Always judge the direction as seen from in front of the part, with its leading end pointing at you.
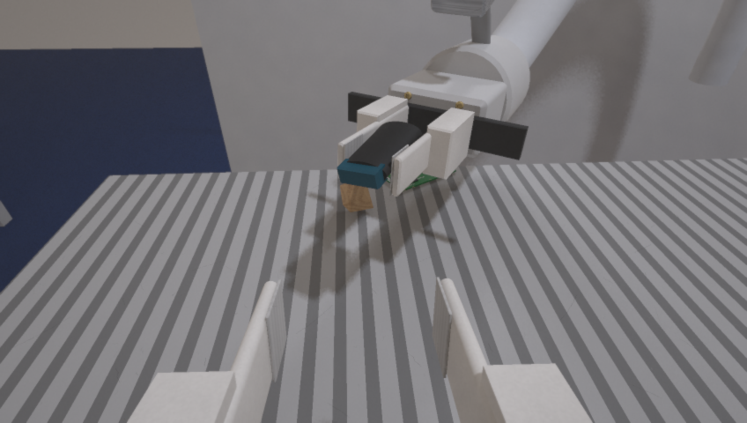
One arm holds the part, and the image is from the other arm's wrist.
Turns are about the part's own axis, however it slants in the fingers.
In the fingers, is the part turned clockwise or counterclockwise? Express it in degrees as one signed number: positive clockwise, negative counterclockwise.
-8
